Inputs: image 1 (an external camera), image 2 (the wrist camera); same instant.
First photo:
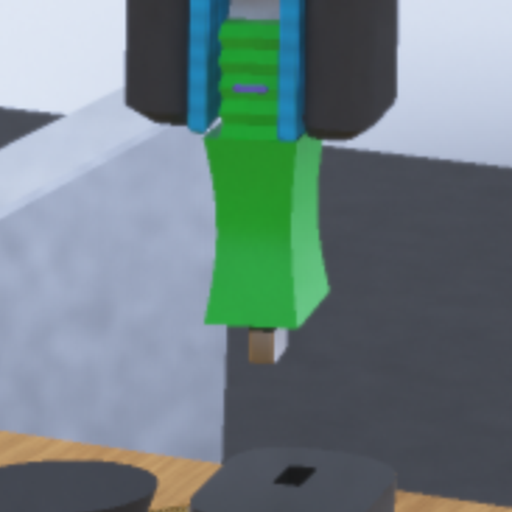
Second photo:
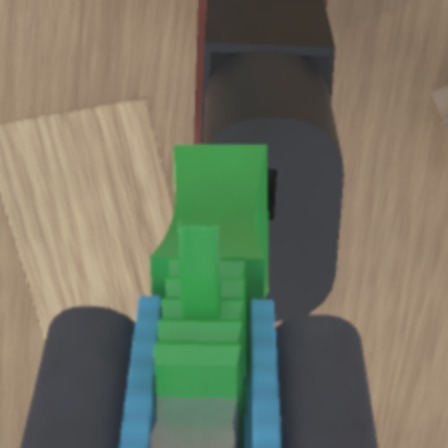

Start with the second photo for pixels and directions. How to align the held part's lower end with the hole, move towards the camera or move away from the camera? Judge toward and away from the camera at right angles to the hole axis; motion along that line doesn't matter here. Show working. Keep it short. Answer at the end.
The second photo: tip at (224, 192), hole at (263, 194)
The first photo: tip at (267, 355), hole at (294, 475)
Let g be the gap along the axis, d the offset away from the second photo's camera, and s the offset to the right in the second photo
s ≈ -4.9 mm
In the second photo it looks -0.4 mm out along the axis: 0.53 g + 0.85 d + 0.03 s = -0.4
In the first photo it looks 13.1 mm out along the axis: 0.96 g - 0.28 d - 0.05 s = 13.1
Solving: g = 11.3 mm, d = -7.3 mm
So: Away
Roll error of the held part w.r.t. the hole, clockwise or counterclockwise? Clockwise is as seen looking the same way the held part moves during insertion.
Counterclockwise
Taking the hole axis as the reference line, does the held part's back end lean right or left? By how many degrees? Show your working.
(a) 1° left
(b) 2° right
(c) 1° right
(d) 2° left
Tip at (224, 192)
30 mm back along its center line: (206, 371)
If it were straight, that would be at (221, 375)
The difference has a component of 15.1 px left
At about 11.19 px/mm, that's 15.1 / 11.19 = 1.3 mm
Its back end leans asin(1.3 / 30) = 2° that way, so its tip points right
So: d
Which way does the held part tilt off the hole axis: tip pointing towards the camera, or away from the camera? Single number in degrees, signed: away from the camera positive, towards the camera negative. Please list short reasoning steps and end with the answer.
Tip at (224, 192)
30 mm back along its center line: (206, 371)
If it were straight, that would be at (221, 375)
The difference has a component of 3.6 px towards the camera
At about 9.27 px/mm, that's 3.6 / 9.27 = 0.4 mm
Its back end leans asin(0.4 / 30) = 1° that way, so its tip points away from the camera
So: +1
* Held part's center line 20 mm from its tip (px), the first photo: (266, 180)
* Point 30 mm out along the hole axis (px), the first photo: (306, 211)
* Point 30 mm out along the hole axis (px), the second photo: (272, 354)
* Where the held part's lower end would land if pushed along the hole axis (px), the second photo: (224, 145)
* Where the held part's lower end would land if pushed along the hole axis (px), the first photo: (263, 453)
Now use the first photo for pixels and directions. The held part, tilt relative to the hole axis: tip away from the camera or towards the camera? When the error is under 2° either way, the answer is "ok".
ok
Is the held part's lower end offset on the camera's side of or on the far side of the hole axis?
Far side
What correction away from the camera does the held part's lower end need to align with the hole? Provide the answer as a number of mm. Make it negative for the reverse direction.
-8.1
